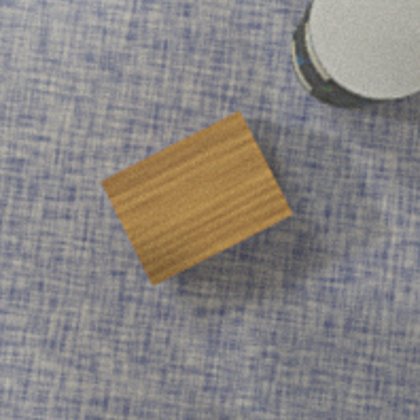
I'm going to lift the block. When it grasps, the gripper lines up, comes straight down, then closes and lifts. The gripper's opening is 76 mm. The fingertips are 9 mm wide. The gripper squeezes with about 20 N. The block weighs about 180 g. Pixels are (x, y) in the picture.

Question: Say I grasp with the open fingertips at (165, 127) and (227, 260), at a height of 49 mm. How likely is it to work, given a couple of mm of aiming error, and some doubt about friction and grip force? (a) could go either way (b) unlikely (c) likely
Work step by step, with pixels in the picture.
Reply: Way in: clear.
The fingers overlap it by 17 mm from their tips.
Width at the pads: 58 mm
Once gripped, the pads press on it head-on.
Weight: about 180 g
Center of mass: (198, 194), 2 mm horizontally from the middle of where it's gripped
The pads can hold that.
Answer: c
